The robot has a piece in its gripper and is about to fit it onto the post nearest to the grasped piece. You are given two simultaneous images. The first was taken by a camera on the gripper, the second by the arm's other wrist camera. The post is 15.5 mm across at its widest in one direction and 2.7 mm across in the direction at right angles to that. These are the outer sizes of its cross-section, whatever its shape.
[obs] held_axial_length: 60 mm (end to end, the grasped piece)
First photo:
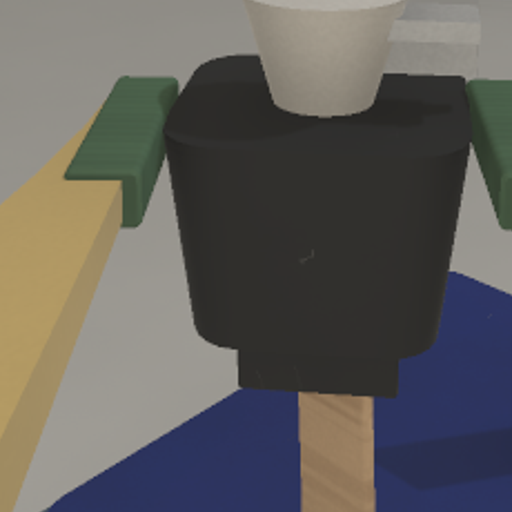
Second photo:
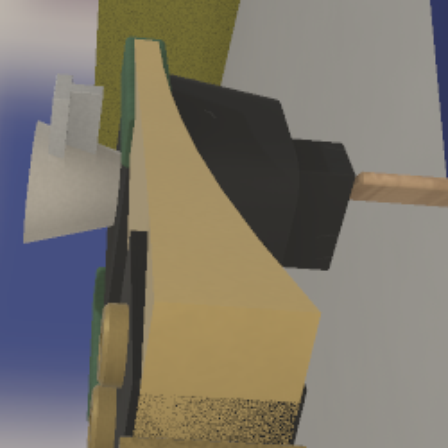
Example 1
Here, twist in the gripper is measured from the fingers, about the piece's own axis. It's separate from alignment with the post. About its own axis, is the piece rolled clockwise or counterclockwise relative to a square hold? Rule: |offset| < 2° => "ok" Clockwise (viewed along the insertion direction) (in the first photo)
Clockwise
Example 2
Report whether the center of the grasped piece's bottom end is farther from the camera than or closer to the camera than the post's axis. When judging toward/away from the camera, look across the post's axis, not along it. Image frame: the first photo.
Closer
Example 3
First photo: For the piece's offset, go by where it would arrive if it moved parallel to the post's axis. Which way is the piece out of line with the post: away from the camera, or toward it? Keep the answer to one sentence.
It is out of line toward the camera.
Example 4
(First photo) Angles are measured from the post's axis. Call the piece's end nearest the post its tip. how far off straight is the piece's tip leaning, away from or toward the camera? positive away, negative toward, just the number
+2°
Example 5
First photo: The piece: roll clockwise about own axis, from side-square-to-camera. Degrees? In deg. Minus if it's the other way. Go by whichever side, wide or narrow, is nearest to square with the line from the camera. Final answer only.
+5
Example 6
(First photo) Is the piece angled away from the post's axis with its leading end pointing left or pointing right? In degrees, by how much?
Left, 2°
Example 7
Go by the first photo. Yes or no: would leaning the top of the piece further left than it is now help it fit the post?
yes
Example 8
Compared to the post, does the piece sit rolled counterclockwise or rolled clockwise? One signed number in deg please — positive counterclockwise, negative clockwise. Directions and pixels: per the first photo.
+39
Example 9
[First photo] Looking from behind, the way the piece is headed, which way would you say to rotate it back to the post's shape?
Clockwise.
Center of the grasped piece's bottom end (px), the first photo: [320, 370]
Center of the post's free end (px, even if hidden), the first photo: [333, 372]
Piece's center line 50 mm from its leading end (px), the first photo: [323, 57]
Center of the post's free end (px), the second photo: [349, 185]
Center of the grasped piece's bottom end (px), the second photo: [335, 206]
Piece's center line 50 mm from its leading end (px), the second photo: [84, 186]
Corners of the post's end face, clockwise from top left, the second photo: [340, 190], [359, 174], [359, 181], [340, 196]
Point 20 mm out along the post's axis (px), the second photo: [252, 178]
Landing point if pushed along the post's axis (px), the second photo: [353, 208]
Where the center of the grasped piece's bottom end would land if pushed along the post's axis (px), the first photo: [320, 392]
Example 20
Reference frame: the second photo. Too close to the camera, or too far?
Too close.
